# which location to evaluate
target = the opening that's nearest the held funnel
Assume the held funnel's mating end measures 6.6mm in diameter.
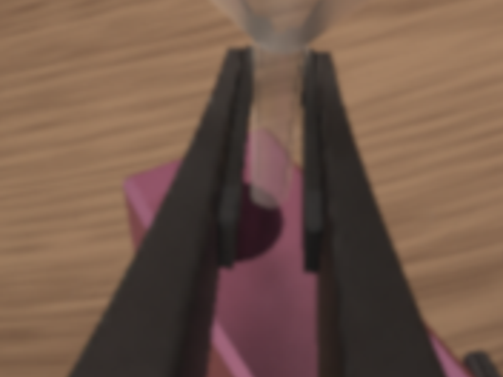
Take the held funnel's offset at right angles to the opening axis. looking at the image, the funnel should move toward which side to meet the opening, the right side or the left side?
the left side
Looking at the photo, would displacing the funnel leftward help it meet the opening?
Yes
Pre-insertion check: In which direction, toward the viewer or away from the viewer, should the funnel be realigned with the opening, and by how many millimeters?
Away from the viewer, 2 mm
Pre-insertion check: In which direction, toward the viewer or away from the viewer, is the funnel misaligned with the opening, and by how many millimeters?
Toward the viewer, 2 mm
